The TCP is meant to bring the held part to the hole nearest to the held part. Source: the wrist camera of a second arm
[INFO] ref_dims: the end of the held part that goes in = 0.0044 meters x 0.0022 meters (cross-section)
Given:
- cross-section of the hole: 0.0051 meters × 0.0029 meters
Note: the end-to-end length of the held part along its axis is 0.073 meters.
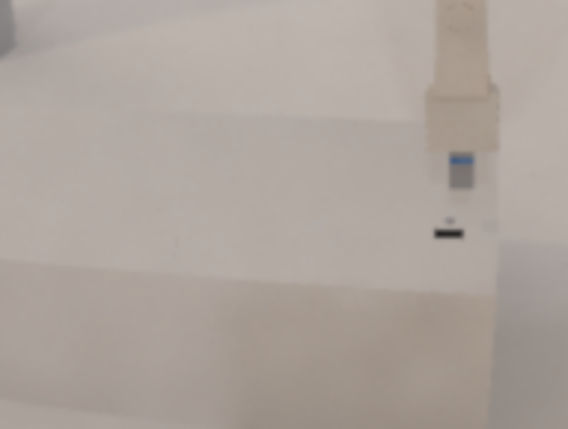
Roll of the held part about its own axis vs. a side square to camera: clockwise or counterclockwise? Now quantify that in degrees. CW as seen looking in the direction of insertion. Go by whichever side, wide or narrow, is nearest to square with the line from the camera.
Can't tell exactly from this view: probably between 10° clockwise and 44° counterclockwise. I'd look again from closer, or from another side.
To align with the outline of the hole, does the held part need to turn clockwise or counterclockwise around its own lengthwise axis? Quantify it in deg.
Hard to tell from this view: probably between 26° clockwise and 28° counterclockwise. A closer look or another angle would help.
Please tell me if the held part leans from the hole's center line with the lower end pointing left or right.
right
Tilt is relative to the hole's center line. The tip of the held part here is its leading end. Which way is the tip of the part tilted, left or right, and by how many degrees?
Right, 2 degrees
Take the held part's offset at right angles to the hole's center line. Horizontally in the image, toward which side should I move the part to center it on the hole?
The left.
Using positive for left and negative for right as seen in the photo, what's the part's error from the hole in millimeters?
-2.1 mm
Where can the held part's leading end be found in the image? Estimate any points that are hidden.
(462, 186)
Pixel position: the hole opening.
(448, 233)
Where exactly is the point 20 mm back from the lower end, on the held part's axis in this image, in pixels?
(462, 80)
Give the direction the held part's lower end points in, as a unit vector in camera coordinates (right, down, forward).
[0.02, 0.89, 0.46]
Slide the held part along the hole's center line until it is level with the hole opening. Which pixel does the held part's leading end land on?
(459, 233)
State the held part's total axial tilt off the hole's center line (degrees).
2
